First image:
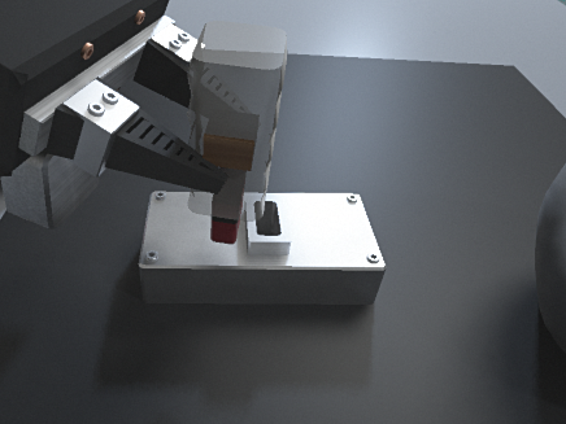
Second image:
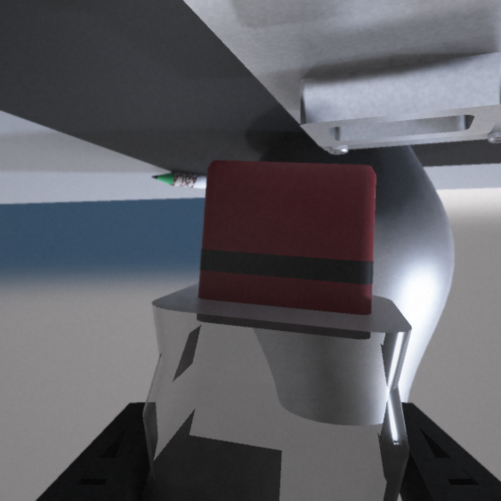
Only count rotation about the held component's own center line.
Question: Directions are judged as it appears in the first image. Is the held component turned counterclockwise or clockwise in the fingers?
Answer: Counterclockwise
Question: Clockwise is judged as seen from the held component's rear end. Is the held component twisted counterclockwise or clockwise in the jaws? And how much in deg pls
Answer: Counterclockwise, 11°
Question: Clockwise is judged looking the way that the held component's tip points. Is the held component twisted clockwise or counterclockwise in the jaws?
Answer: Counterclockwise
